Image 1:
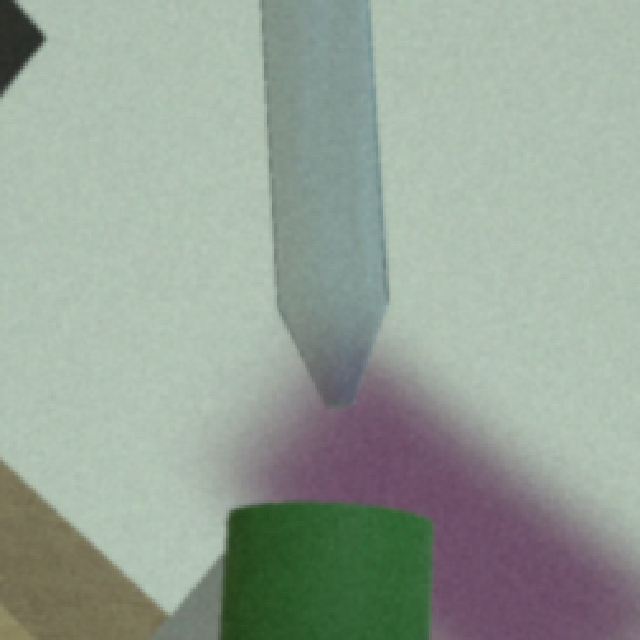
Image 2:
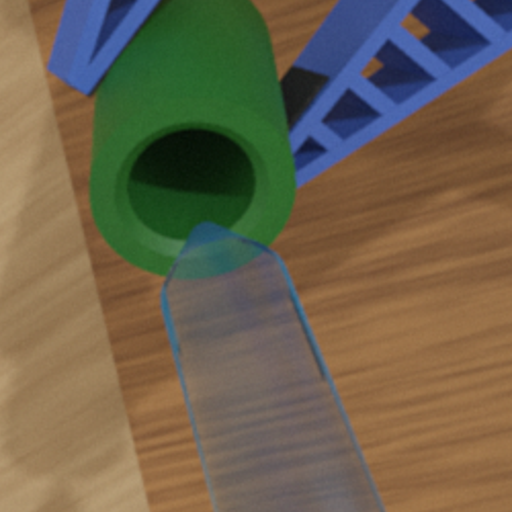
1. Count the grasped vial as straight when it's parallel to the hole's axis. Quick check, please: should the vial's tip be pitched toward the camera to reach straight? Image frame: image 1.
Yes

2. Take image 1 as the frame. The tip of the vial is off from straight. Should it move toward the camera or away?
toward

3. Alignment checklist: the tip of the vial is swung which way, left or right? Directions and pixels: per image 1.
right

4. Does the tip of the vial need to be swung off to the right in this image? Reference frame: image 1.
No.

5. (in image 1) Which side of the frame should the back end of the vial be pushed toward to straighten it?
Right

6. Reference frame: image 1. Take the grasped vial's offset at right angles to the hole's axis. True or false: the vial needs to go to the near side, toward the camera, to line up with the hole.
False

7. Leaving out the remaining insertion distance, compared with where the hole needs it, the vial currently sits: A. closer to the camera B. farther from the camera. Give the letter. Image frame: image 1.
A
